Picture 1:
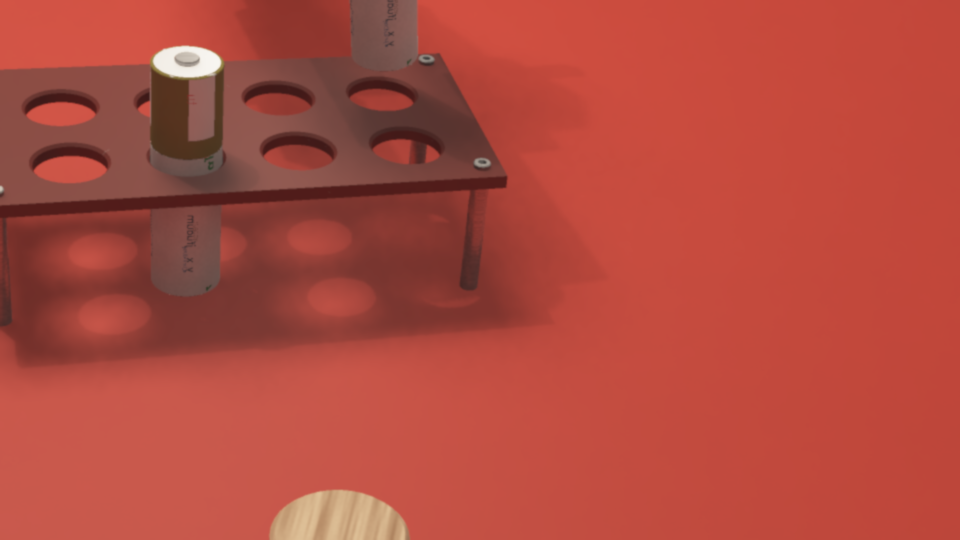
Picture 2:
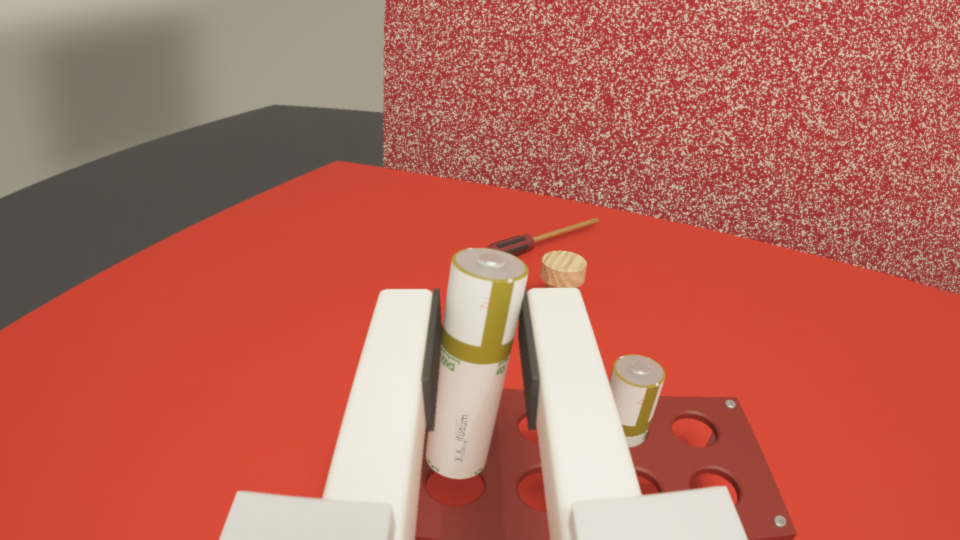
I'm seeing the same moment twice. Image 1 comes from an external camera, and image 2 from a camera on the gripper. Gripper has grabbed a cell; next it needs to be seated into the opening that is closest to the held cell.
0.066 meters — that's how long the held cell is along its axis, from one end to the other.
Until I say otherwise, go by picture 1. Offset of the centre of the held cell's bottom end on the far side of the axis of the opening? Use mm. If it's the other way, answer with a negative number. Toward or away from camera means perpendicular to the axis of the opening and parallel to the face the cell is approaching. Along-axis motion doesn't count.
0

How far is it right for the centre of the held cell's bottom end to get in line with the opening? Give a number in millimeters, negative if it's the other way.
0

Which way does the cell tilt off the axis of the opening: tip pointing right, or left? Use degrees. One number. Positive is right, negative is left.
5

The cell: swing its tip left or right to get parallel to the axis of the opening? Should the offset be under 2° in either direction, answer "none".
Left

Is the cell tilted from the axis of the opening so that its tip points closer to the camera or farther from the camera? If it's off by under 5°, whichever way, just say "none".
none

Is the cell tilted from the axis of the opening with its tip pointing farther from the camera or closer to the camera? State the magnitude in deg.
4° farther
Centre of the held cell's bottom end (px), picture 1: [384, 55]
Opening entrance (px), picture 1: [382, 93]
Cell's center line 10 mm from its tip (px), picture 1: [384, 23]
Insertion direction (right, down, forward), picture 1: [-0.10, 0.83, 0.55]
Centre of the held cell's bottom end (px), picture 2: [455, 457]
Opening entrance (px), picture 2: [455, 480]
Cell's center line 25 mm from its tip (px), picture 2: [467, 394]
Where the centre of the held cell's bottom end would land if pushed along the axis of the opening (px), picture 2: [455, 481]
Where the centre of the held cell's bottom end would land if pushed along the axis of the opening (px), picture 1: [381, 92]
